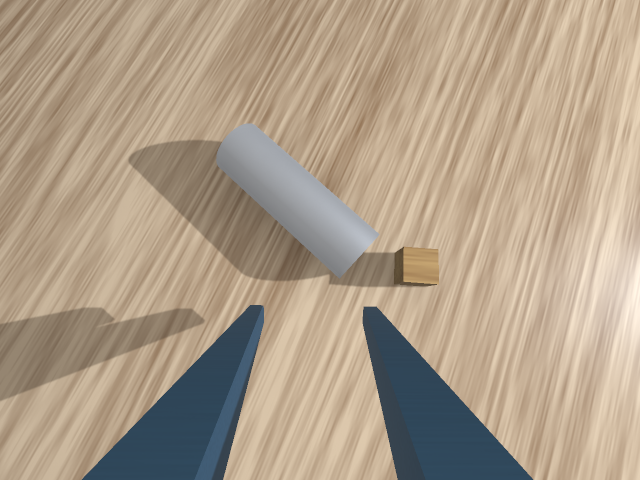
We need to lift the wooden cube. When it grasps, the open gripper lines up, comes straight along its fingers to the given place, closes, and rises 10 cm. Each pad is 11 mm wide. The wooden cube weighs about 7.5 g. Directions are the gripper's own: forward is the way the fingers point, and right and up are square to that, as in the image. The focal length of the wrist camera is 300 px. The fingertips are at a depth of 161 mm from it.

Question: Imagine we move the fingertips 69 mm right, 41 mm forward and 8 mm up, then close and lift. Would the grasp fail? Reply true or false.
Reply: false

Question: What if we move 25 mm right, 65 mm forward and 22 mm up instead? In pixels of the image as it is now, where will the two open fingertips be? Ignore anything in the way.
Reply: (312, 238) and (386, 239)

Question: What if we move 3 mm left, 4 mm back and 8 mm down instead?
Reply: (258, 329) and (358, 330)

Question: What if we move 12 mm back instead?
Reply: (259, 325) and (366, 326)

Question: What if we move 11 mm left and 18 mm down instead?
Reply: (244, 340) and (340, 341)
